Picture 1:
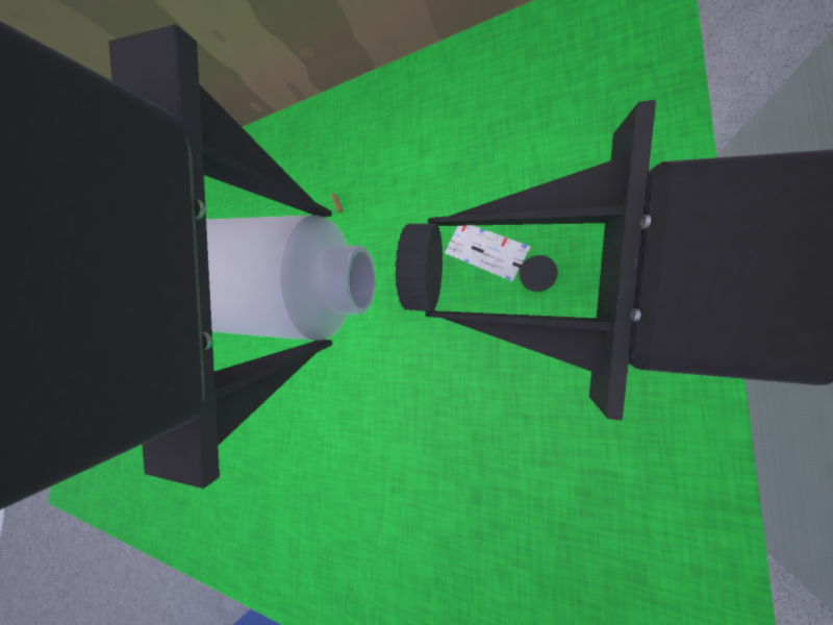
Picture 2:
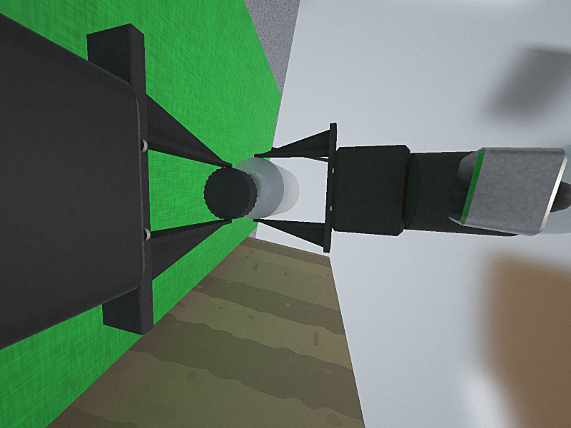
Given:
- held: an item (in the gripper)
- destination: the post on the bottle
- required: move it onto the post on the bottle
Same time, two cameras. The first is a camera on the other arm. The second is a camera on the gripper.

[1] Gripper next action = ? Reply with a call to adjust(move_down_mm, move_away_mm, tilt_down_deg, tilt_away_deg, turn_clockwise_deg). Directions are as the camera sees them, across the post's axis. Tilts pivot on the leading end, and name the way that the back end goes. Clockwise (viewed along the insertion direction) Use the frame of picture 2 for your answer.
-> adjust(-6.7, 5.0, 1, 0, 0)
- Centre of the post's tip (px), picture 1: (362, 280)
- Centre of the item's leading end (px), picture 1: (408, 267)
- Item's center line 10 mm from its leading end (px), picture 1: (428, 268)
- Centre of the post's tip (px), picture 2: (244, 187)
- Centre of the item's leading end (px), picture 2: (234, 194)
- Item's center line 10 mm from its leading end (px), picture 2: (228, 193)
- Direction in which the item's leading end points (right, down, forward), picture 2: [0.27, -0.06, 0.96]
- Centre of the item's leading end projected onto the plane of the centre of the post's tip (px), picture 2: (248, 194)
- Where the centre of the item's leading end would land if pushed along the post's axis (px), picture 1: (358, 267)
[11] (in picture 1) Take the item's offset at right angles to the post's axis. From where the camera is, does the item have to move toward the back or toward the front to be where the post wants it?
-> back
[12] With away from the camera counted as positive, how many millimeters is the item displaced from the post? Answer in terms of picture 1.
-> -5 mm
